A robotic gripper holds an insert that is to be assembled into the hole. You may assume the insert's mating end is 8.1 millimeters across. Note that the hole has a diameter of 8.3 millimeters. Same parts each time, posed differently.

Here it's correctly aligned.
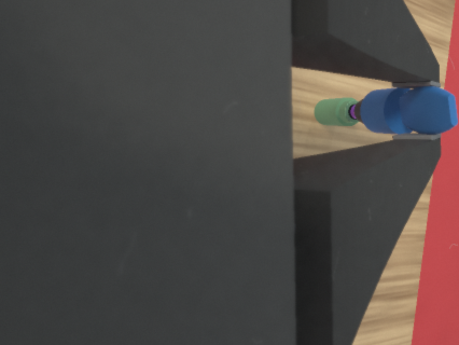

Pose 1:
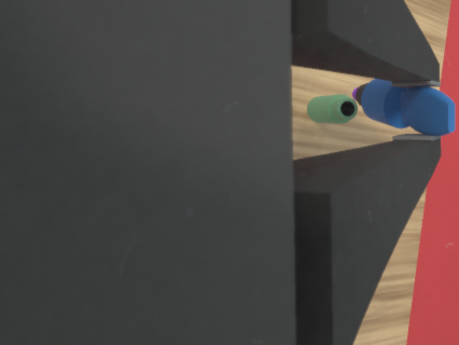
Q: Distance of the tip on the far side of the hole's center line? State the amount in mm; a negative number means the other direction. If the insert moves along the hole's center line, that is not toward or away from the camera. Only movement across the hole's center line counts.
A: +6.2

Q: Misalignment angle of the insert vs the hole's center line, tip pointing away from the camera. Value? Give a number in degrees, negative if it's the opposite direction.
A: +2

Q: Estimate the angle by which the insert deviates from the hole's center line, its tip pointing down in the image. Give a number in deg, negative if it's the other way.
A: -9

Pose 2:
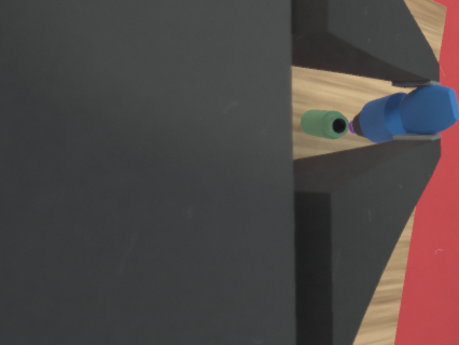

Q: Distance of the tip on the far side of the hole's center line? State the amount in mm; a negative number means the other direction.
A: +4.1

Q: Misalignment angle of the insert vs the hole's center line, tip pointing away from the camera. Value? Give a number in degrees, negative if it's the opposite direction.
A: -1

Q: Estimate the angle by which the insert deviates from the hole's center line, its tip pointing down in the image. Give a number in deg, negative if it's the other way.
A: +10

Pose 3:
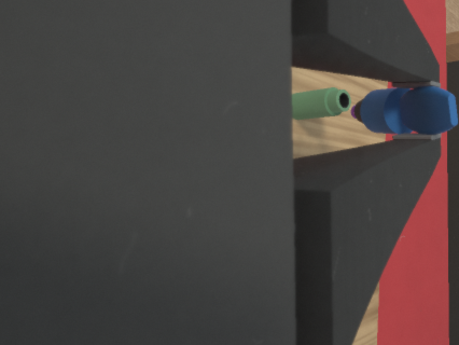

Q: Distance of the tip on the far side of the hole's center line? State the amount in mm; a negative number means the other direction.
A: -0.7

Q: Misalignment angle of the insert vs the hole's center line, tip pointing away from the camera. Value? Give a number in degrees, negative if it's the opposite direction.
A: +23

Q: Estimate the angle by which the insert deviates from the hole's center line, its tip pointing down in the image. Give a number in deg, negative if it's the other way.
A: -2

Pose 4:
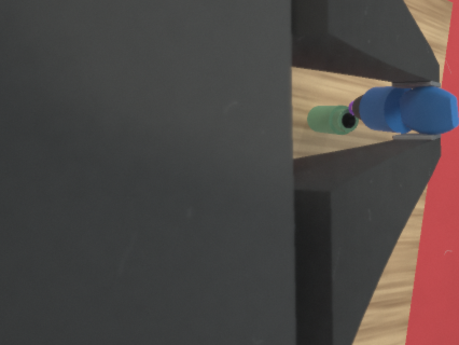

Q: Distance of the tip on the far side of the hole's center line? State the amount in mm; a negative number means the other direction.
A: +3.2

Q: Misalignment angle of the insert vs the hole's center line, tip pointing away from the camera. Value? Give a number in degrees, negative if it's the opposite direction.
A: -1

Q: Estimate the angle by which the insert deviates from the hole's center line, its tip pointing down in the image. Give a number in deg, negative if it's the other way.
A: -1

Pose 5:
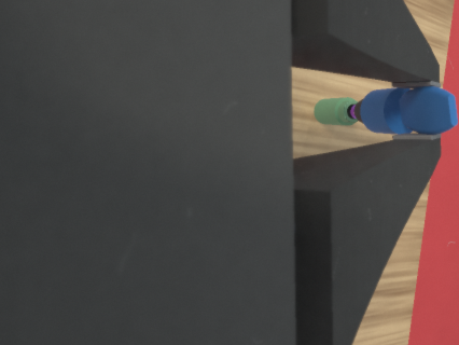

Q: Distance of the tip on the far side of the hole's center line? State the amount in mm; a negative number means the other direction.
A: -1.4

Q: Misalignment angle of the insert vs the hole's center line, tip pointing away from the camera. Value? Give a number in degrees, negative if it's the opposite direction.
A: 0

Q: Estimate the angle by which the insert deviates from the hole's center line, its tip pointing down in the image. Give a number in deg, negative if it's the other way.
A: 0

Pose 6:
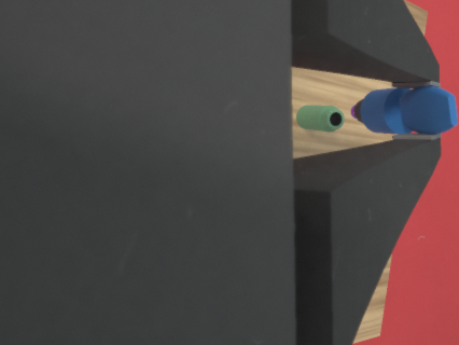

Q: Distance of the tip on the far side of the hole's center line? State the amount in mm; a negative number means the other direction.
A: -4.0

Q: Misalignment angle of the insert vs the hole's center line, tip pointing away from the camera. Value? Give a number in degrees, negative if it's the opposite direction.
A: +5

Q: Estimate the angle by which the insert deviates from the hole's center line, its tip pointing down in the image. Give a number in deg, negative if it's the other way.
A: +1

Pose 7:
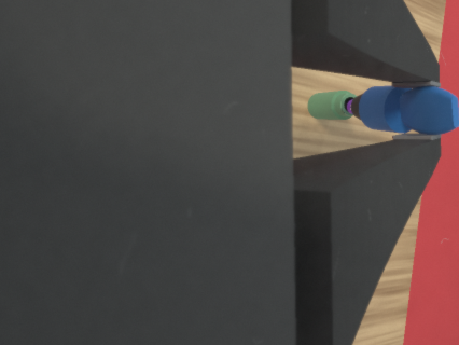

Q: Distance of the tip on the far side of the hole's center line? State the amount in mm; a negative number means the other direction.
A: -0.3

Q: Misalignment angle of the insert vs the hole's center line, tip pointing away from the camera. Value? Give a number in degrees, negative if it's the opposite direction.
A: 0

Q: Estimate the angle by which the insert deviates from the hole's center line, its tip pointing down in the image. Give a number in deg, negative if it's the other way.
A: -3
